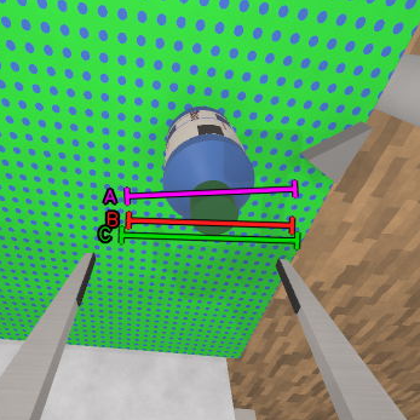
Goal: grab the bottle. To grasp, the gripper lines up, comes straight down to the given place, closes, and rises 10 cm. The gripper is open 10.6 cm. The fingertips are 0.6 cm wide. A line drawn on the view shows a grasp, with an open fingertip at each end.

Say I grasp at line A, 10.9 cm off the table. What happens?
It's held firmly, and lifts cleanly.
